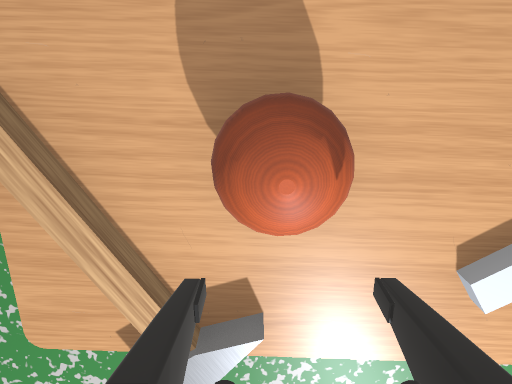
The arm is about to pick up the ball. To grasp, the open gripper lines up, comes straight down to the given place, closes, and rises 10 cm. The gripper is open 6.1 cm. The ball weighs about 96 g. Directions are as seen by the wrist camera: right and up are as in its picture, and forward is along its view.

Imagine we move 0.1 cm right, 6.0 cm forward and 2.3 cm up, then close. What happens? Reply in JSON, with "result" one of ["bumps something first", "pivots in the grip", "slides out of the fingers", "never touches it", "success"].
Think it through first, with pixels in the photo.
Open fingertips: (223, 213) and (335, 212)
Their height above the table: 2.2 cm
Way in: clear.
The fingers overlap it by 3.3 cm from their tips.
They meet a corner or a slope.
That's too steep for friction to hold.
Answer: {"result": "slides out of the fingers"}

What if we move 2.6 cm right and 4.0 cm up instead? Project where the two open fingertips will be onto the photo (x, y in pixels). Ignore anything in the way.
(276, 176) and (445, 175)

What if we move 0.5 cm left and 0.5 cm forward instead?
(194, 282) and (354, 282)

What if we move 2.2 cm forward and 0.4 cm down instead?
(213, 280) and (355, 280)

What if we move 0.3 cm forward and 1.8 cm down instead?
(207, 330) and (370, 330)

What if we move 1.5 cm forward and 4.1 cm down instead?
(211, 376) and (360, 376)

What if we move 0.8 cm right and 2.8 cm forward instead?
(232, 268) and (369, 268)

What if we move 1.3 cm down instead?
(206, 321) and (373, 321)
